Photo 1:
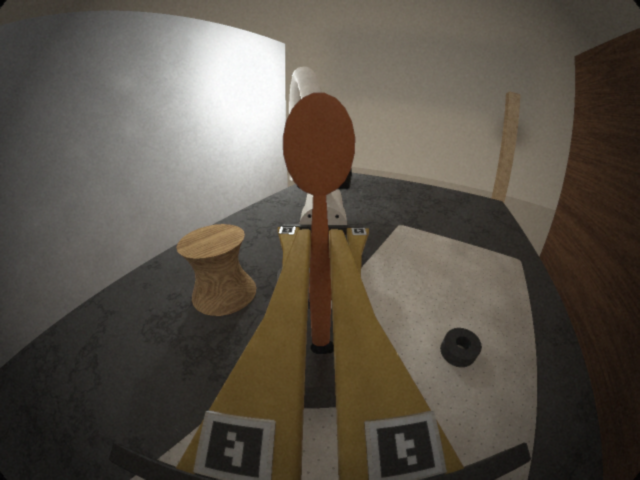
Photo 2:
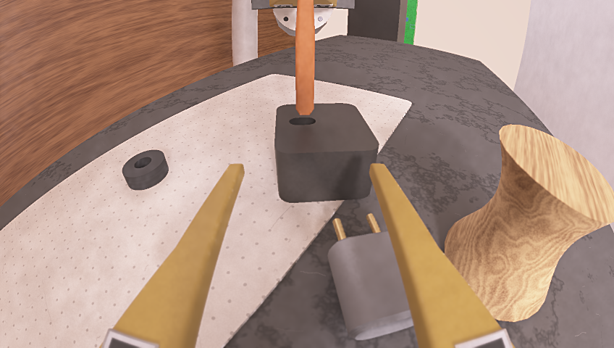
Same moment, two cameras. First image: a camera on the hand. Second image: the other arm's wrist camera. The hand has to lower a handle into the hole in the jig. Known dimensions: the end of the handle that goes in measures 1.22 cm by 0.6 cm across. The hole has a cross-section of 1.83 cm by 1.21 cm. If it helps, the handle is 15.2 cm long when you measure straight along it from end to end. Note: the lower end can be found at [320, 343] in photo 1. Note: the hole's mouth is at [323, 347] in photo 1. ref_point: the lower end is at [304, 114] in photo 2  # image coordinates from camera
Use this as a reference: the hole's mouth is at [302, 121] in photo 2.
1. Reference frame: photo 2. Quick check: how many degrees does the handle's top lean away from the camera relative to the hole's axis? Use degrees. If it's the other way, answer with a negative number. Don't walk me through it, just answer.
6
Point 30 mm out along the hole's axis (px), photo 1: [323, 319]
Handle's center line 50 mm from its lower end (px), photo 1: [320, 296]
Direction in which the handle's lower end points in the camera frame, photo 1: [0.01, 0.83, 0.56]
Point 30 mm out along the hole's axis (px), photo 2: [302, 78]
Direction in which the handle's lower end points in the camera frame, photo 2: [-0.01, 0.86, 0.51]
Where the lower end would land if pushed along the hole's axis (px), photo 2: [304, 120]
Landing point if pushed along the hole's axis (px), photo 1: [320, 347]
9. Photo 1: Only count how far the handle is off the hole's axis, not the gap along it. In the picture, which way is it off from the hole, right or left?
left
